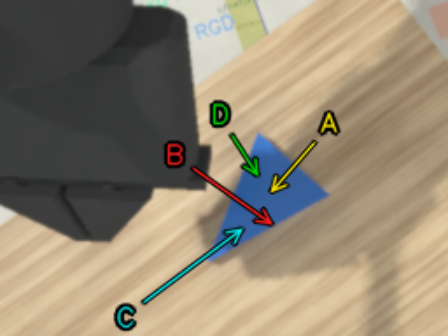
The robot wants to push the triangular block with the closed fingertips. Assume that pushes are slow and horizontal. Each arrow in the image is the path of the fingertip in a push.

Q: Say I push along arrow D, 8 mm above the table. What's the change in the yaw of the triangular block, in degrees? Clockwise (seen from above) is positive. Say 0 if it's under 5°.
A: 22
